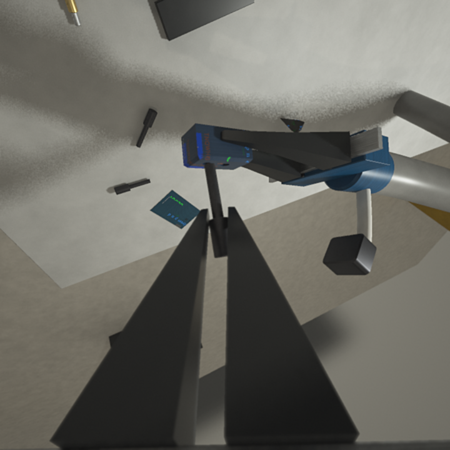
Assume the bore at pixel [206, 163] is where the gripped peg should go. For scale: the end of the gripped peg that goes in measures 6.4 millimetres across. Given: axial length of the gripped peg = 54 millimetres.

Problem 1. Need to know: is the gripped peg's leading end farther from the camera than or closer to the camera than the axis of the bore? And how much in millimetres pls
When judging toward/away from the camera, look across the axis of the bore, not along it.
Unclear from this view: probably between 52.0 mm closer and 39.0 mm closer. A closer look or another angle would help.

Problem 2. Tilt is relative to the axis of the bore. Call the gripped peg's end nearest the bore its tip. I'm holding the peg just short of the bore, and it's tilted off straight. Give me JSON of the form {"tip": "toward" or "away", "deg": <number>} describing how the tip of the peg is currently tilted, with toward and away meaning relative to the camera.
{"tip": "away", "deg": 7}

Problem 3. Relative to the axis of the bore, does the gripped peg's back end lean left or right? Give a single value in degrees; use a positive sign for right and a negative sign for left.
4

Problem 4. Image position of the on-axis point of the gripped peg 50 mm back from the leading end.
(223, 250)

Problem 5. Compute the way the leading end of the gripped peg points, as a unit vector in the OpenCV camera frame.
[-0.17, -0.98, 0.14]

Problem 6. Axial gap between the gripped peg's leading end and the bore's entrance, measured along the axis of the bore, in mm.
12.4 mm

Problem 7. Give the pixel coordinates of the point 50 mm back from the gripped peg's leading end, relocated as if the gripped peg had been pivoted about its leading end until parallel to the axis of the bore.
(216, 250)

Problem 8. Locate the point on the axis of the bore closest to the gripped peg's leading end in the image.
(207, 180)

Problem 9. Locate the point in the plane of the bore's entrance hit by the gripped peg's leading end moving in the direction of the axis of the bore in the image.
(207, 144)
